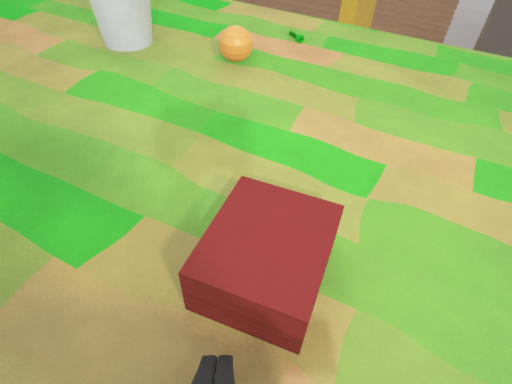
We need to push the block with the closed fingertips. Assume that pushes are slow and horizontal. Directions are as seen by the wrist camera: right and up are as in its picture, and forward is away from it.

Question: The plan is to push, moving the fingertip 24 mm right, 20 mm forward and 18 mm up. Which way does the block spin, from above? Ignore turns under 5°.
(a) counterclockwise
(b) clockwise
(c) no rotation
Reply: a

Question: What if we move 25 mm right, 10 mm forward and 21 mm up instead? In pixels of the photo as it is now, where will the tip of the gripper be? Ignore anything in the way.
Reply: [275, 316]

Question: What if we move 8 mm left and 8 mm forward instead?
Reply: [200, 364]
